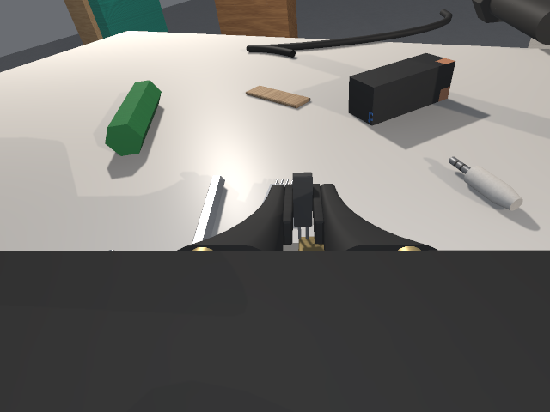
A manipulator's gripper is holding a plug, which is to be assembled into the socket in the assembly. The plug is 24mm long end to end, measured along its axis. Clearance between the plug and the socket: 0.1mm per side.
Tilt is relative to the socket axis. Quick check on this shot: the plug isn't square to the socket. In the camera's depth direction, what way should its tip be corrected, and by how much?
Away from the camera, 2°
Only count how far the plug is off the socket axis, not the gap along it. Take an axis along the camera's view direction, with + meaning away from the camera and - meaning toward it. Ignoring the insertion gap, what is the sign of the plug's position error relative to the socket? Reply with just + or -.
+
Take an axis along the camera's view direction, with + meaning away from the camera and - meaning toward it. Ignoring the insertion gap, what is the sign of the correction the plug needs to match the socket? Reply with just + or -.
-
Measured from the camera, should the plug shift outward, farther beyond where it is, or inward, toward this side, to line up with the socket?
Inward
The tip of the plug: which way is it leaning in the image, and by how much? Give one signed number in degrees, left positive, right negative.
3°
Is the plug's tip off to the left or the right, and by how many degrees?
The left, 3°
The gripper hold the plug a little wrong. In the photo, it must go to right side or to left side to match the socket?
Right side
